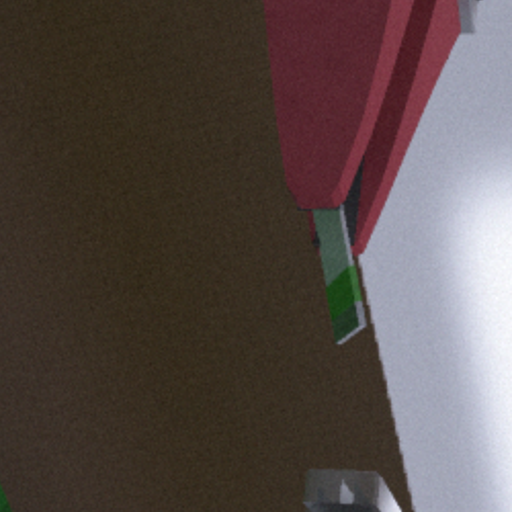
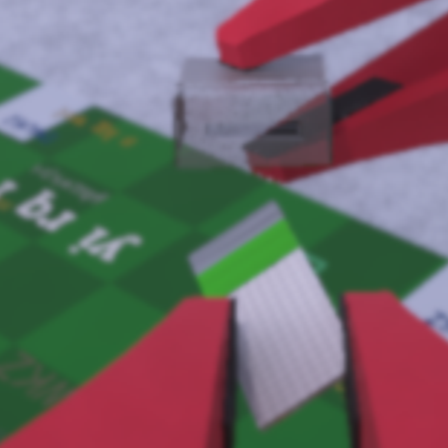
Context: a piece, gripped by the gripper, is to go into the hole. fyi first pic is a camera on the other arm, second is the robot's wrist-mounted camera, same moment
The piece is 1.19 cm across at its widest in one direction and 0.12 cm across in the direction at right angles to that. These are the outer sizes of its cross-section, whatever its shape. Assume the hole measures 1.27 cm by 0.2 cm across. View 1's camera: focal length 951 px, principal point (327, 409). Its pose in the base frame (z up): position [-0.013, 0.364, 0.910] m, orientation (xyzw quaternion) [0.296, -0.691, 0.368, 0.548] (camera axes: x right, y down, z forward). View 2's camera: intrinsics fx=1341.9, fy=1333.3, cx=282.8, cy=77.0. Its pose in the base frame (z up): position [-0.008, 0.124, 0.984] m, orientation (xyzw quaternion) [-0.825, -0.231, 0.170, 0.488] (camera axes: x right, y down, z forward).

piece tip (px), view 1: (350, 335)
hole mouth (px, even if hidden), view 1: (357, 490)
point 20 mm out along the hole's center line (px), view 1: (369, 369)
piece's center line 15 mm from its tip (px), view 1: (334, 248)
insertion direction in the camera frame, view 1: [-0.11, 0.93, -0.34]
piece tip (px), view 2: (233, 231)
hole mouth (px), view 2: (252, 131)
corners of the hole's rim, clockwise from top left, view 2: (205, 125), (299, 122), (300, 136), (206, 139)
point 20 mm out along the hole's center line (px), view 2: (250, 177)
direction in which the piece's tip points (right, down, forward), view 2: [-0.28, -0.44, 0.85]
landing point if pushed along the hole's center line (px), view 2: (238, 161)
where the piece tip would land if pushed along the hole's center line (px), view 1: (332, 492)
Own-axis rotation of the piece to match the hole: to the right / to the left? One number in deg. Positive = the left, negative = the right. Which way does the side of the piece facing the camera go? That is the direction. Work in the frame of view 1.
31
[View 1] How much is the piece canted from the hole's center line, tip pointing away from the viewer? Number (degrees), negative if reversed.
13
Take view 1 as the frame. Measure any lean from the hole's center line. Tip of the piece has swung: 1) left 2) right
2
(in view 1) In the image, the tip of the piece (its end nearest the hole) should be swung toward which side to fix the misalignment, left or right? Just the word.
left
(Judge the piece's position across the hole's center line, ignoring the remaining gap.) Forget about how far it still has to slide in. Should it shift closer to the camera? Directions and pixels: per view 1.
Yes
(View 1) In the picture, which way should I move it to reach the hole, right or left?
right
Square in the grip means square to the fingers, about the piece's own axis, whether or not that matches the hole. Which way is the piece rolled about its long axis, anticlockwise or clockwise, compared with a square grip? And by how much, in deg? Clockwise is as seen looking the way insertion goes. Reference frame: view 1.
29° anticlockwise
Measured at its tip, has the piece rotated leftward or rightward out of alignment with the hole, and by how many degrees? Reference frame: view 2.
Leftward, 17°
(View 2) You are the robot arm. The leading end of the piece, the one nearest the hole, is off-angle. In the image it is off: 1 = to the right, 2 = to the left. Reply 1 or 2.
2
